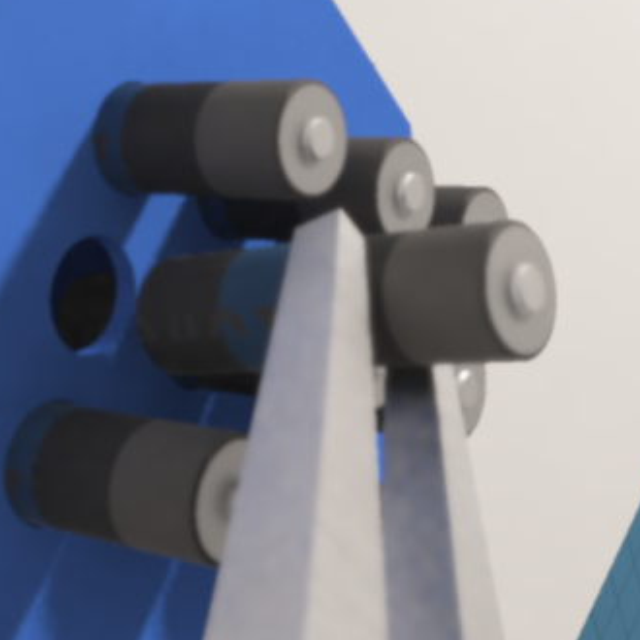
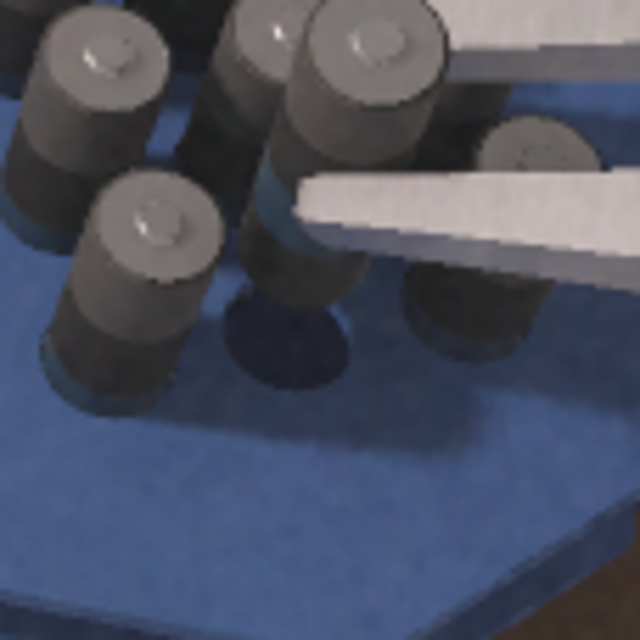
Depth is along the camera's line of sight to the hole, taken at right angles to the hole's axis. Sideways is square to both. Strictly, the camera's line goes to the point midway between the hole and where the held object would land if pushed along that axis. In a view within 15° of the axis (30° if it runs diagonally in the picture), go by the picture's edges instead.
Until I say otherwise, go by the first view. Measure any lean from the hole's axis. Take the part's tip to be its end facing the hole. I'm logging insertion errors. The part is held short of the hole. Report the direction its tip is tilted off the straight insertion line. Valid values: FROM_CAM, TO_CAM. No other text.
FROM_CAM

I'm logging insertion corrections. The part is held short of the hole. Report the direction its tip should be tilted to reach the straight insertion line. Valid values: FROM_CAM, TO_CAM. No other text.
TO_CAM

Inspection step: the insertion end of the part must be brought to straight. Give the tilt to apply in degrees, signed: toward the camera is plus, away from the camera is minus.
3.6°

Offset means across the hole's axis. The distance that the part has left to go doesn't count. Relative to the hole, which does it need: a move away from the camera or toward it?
toward

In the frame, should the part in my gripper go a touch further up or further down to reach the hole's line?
up

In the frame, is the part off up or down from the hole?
down

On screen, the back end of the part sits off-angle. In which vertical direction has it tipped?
Up

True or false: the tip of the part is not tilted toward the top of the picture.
True
